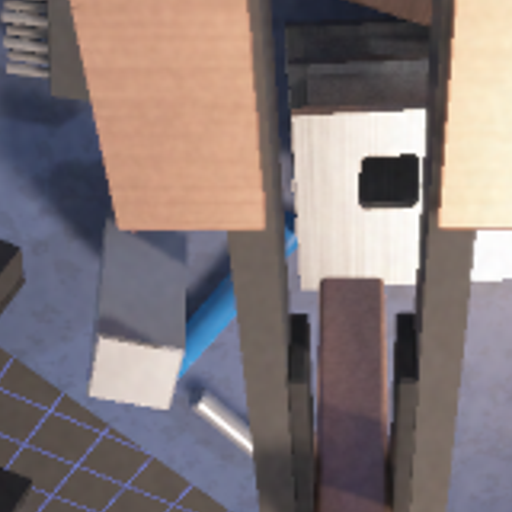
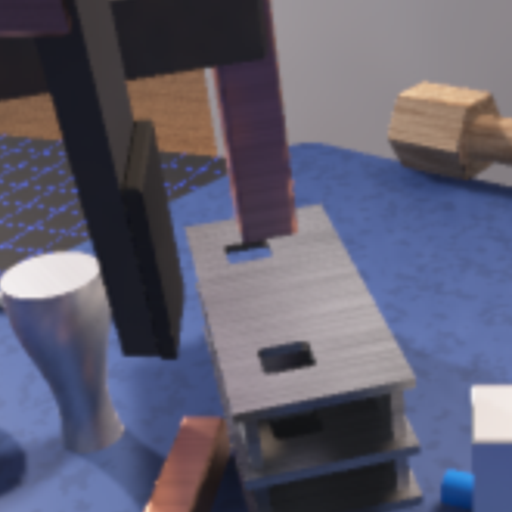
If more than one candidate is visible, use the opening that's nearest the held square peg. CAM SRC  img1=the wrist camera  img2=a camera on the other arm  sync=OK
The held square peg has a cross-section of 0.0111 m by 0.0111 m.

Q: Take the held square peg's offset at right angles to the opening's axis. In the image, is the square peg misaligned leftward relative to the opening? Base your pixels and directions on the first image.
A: Yes
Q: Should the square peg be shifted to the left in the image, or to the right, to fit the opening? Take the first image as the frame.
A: It should be shifted to the right.
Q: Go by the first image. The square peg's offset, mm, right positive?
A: -10.0 mm
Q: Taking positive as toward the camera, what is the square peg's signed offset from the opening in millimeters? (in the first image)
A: +2.8 mm
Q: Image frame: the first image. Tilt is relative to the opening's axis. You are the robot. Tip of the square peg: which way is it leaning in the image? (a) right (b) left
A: a
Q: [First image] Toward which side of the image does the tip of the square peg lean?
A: Right
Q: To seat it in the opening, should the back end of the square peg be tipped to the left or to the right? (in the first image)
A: right
